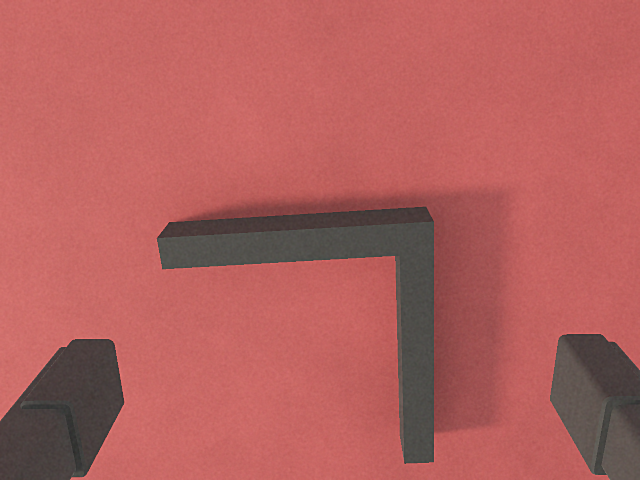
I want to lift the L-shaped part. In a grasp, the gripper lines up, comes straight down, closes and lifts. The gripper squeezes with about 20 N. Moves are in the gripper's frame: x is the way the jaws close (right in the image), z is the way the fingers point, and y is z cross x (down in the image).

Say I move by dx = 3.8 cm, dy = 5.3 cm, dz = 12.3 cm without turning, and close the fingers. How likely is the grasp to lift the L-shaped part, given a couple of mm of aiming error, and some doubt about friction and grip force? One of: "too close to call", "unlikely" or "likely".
likely

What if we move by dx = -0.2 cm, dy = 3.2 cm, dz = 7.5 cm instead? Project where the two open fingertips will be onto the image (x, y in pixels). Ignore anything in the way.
(194, 331) and (465, 328)

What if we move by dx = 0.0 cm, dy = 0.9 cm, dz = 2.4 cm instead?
(153, 352) and (518, 348)

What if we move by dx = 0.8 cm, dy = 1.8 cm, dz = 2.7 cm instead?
(189, 371) and (541, 367)

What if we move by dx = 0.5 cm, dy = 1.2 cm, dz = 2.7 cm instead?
(175, 352) and (530, 349)

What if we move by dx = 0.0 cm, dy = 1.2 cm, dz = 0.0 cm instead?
(127, 416) and (546, 413)
